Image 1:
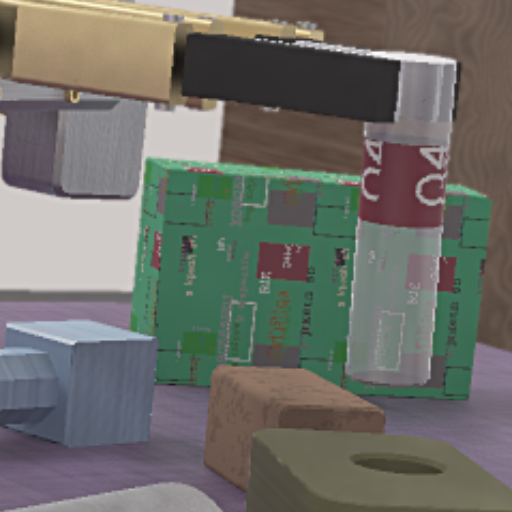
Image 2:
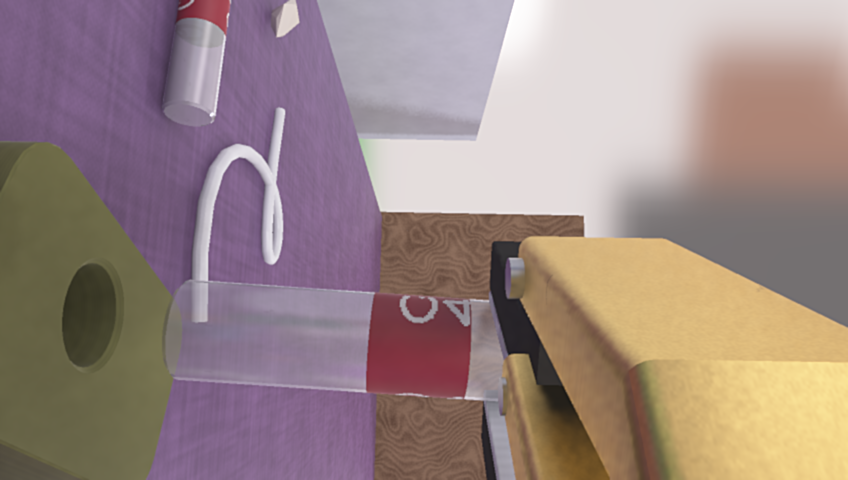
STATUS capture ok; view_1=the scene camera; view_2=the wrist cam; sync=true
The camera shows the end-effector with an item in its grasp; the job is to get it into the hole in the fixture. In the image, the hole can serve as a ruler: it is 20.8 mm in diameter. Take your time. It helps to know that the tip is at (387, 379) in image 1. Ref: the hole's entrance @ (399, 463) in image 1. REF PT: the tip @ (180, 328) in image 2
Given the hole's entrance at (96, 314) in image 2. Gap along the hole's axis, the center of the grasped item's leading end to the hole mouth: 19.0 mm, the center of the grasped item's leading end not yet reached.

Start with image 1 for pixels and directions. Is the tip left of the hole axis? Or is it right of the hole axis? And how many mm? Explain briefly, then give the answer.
Tip at (387, 379), hole at (399, 463)
Gap along the axis ≈ 19.0 mm
Pushed straight in, it lands at (378, 459)
Its miss has a component of 21.0 px left
Scale that way ≈ 4.36 px/mm
Offset = 21.0 / 4.36 = 4.8 mm
Final answer: 4.8 mm left

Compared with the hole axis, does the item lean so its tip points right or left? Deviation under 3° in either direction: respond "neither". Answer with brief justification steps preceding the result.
Tip at (387, 379)
50 mm back along its center line: (405, 163)
If it were straight, that would be at (411, 162)
The difference has a component of 6.0 px left
At about 4.46 px/mm, that's 6.0 / 4.46 = 1.3 mm
Its back end leans asin(1.3 / 50) = 1° that way, so its tip points right
Final answer: neither

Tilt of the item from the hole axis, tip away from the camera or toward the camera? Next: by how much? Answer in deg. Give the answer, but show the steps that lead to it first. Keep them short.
If it were straight, the item would be seen about 81° from end-on
It's seen about 78° from end-on
Its back end leans 81 - 78 = 3° toward the camera, so its tip points away from the camera
Final answer: 3° away

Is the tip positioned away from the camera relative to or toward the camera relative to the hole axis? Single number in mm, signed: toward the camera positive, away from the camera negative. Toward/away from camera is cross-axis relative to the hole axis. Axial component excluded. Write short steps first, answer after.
Image 1: tip at (387, 379), hole at (399, 463)
Image 2: tip at (180, 328), hole at (96, 314)
Let g be the gap along the axis, d the offset away from image 1's camera, and s the offset to the right in image 1
s ≈ -4.8 mm
In image 1 it looks 19.0 mm out along the axis: 0.98 g + 0.19 d = 19.0
In image 2 it looks 2.4 mm across the axis (down is positive): -0.66 d - 0.75 s = 2.4
Solving: g = 19.0 mm, d = 1.8 mm
Final answer: -1.8

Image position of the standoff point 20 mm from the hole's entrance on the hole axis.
(408, 378)

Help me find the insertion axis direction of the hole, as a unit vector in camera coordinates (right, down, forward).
[-0.13, 0.98, 0.17]

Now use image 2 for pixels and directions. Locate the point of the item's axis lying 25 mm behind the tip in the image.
(309, 337)

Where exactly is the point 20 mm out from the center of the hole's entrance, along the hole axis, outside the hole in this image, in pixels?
(195, 316)

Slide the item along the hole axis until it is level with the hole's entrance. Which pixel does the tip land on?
(82, 327)
